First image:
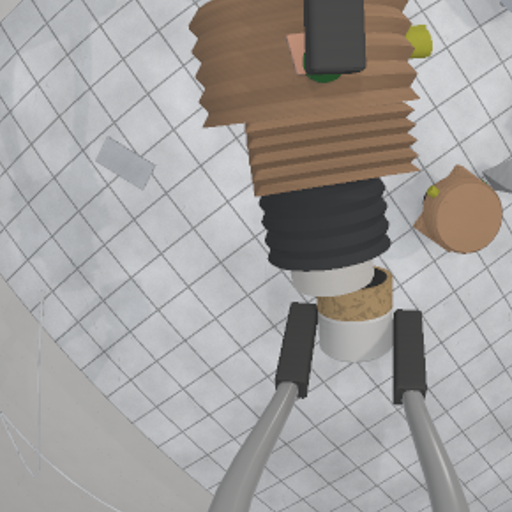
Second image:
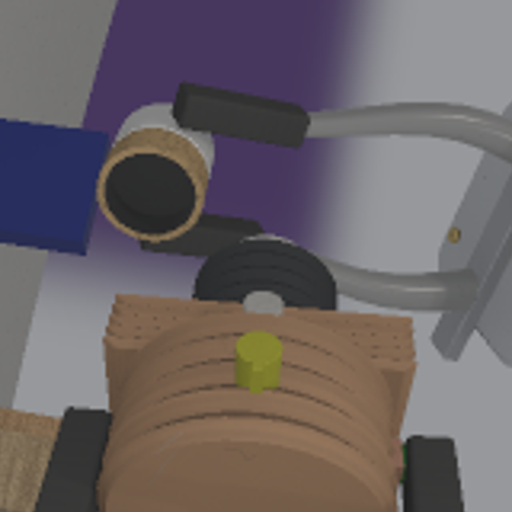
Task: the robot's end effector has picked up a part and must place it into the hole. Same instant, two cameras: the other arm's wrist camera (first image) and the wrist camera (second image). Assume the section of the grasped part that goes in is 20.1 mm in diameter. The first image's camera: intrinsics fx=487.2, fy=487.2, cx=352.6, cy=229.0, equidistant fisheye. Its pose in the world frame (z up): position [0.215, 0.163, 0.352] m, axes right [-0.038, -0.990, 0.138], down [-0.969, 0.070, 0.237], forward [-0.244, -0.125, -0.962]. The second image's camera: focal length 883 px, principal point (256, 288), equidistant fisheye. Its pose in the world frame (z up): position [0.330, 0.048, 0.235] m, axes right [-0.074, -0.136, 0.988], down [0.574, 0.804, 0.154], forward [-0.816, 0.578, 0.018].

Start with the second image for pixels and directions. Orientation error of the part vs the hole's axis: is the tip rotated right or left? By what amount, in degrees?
Left, 1°
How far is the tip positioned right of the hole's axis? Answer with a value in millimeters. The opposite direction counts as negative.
28.2
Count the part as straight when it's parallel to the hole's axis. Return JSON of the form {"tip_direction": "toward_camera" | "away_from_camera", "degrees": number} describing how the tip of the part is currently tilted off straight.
{"tip_direction": "toward_camera", "degrees": 5}
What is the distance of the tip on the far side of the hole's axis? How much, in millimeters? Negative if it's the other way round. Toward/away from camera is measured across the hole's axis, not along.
6.8
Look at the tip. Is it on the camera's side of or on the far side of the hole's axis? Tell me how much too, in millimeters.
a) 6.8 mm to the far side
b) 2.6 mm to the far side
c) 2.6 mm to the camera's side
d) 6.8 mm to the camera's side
a
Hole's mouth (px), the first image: (353, 277)
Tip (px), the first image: (333, 280)
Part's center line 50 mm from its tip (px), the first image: (305, 71)
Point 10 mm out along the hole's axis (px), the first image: (352, 246)
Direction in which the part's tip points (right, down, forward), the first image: [0.12, 0.95, 0.27]
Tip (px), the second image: (267, 271)
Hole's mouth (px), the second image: (149, 195)
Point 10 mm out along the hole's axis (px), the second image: (142, 218)
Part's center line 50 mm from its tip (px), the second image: (251, 453)
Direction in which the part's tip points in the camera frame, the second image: [0.06, -0.64, 0.76]
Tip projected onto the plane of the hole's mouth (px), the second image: (269, 245)
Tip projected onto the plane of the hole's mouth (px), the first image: (335, 317)
